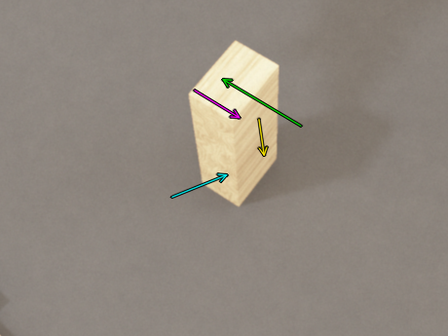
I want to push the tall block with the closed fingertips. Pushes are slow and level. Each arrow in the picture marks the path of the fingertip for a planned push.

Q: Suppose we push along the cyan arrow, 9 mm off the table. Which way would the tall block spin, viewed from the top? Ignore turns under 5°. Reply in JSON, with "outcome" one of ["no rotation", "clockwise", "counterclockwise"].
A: {"outcome": "no rotation"}
